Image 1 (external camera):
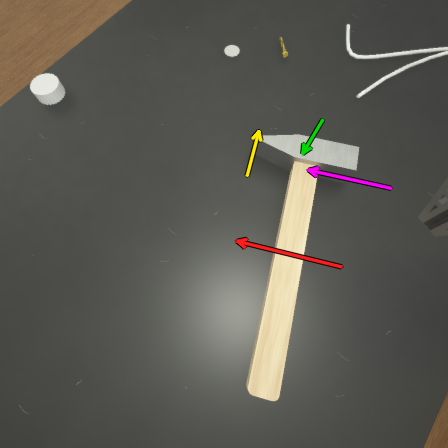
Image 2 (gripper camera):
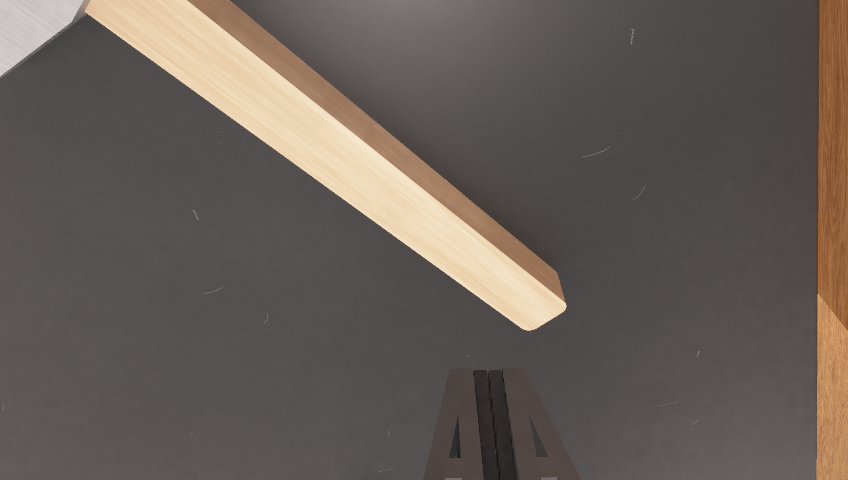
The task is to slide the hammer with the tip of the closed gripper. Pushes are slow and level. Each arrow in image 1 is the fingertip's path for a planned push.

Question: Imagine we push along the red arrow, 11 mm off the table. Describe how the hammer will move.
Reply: It slides, and turns clockwise by about 35° (seen from above).
